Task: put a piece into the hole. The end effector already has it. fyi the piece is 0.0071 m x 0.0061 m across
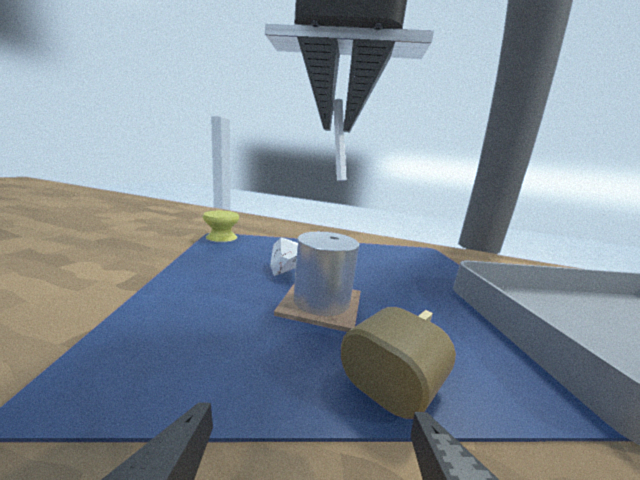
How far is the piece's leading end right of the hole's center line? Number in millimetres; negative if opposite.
+0.2

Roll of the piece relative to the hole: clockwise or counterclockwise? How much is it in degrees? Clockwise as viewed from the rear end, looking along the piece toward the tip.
Hard to tell from this view: somewhere between 32° clockwise and 13° counterclockwise. I'd look again from closer, or from another side.

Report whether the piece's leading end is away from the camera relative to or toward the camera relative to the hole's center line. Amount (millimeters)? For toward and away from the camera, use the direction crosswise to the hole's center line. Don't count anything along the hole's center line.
Hard to tell from this view: probably between 7.0 mm toward and 5.0 mm away. A closer look or another angle would help.

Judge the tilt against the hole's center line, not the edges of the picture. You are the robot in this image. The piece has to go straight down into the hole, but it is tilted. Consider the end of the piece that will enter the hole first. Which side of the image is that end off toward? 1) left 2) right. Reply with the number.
2

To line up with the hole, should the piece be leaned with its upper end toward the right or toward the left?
Its upper end should be leaned toward the right.

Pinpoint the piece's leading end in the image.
(341, 180)

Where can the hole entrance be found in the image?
(334, 238)

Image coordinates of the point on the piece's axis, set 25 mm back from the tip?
(339, 141)

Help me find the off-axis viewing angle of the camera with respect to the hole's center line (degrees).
74°

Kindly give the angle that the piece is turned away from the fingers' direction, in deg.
12°

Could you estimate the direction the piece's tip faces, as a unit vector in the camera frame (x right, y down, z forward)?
[0.07, 0.98, 0.18]

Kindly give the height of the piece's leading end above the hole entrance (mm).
40.6 mm

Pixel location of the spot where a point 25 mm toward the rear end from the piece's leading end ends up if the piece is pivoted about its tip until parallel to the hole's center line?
(346, 140)

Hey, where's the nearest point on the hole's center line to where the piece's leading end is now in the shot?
(341, 180)

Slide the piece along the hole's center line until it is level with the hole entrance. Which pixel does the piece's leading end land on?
(334, 237)
